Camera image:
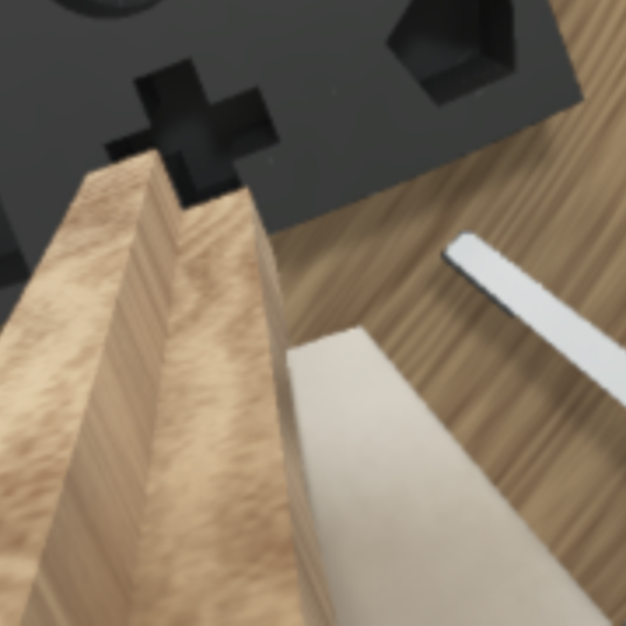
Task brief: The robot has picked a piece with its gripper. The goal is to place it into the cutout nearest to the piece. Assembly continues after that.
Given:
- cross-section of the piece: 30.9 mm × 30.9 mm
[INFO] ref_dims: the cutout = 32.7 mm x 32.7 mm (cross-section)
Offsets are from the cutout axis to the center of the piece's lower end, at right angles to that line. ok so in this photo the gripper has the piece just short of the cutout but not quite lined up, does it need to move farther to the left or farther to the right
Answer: farther to the right
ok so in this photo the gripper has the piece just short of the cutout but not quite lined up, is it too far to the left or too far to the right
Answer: too far to the left
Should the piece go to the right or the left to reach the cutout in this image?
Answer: The right
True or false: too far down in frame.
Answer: True
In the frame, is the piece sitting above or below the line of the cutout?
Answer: Below
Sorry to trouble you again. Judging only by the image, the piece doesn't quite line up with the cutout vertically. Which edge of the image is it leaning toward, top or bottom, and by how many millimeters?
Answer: Bottom, 5 mm
